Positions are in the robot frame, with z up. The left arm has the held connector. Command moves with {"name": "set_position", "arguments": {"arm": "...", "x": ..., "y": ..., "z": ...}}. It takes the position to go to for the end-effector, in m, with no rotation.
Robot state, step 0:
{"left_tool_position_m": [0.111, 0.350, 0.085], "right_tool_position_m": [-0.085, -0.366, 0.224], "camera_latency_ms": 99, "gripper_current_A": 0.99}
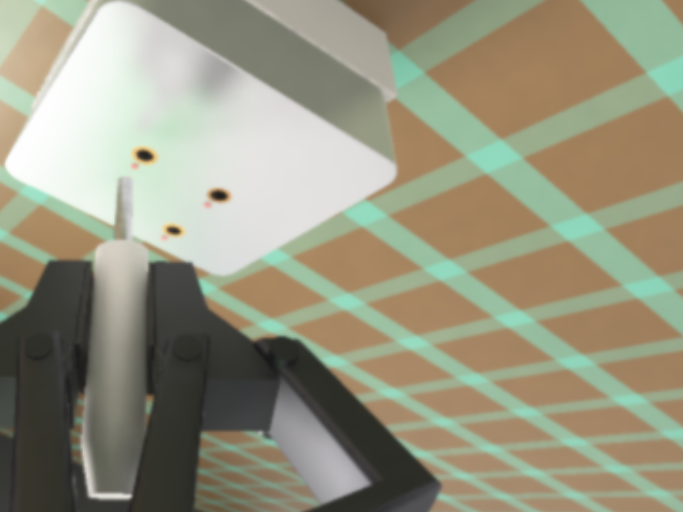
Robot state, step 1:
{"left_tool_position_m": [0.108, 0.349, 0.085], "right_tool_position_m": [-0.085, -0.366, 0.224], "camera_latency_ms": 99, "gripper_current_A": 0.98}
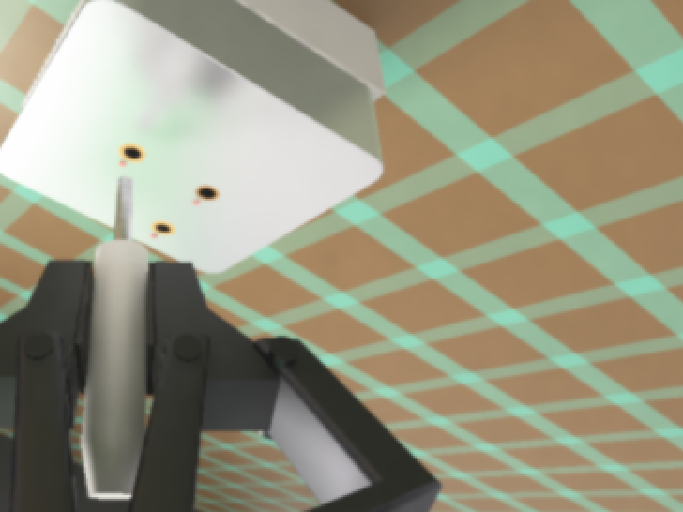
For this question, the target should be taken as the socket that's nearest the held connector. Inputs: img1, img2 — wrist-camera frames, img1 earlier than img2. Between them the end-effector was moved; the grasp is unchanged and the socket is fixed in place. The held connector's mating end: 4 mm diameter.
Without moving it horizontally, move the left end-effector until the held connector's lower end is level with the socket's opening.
{"name": "set_position", "arguments": {"arm": "left", "x": 0.108, "y": 0.349, "z": 0.077}}
